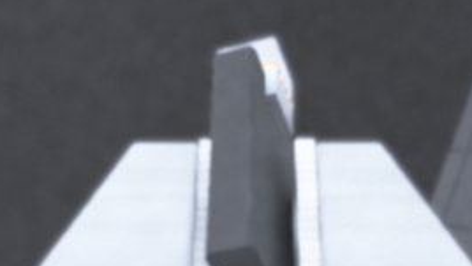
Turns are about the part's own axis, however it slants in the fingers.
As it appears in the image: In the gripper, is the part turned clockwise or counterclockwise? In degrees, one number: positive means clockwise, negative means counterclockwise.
-17
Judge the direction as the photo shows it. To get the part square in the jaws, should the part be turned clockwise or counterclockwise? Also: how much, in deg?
Clockwise, 17°
